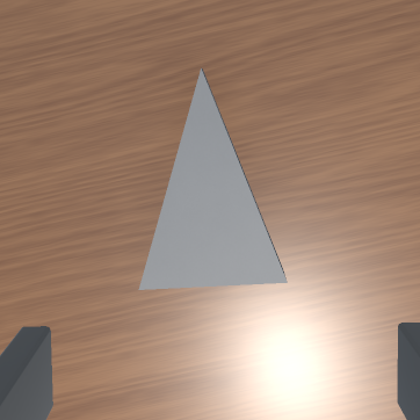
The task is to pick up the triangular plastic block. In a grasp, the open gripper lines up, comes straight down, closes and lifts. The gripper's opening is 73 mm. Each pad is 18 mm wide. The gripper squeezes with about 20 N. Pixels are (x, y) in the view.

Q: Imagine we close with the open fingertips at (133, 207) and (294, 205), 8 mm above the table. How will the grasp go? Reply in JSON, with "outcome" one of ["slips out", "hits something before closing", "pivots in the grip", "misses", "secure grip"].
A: {"outcome": "secure grip"}
